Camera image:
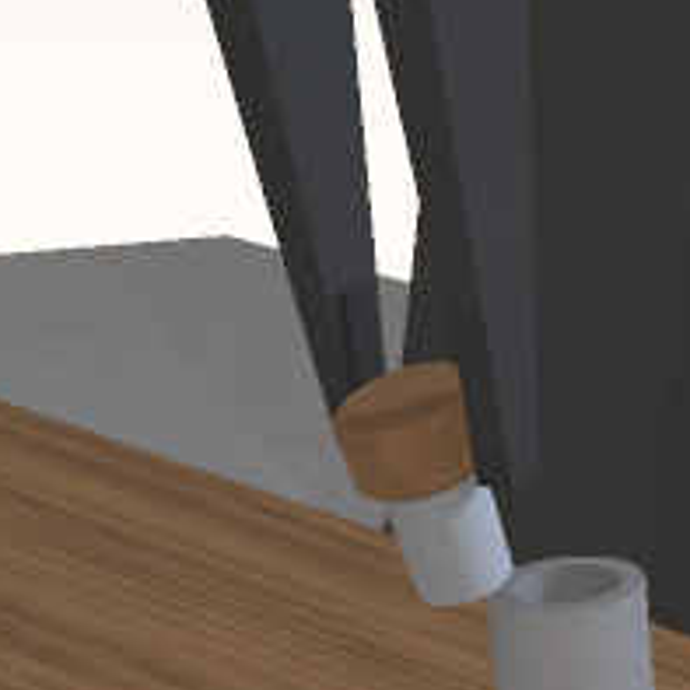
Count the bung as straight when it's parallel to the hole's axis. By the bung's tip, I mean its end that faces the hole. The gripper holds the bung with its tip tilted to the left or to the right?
The tip is tilted to the right.

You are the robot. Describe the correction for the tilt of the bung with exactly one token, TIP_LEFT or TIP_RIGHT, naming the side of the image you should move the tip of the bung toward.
TIP_LEFT

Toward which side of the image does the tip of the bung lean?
Right

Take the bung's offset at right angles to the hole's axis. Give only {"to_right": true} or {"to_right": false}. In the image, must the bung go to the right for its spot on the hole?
{"to_right": true}

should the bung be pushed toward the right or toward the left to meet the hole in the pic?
toward the right

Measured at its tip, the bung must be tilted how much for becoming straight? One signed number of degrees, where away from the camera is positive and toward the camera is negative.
-9°

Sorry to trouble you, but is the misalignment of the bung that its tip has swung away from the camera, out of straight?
Yes

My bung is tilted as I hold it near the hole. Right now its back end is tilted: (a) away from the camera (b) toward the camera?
b
